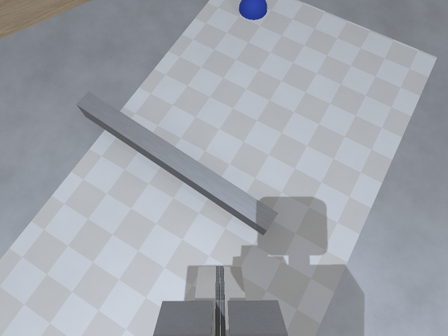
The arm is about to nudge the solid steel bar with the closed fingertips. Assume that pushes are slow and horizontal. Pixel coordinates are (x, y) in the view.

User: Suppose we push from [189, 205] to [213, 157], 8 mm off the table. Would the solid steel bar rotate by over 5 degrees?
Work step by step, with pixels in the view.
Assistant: In the view, it goes mostly up.
The center of mass is at [172, 160].
The push's line passes right of the center of mass.
Pushing up, right of the center of mass, turns it counterclockwise.
Answer: Yes
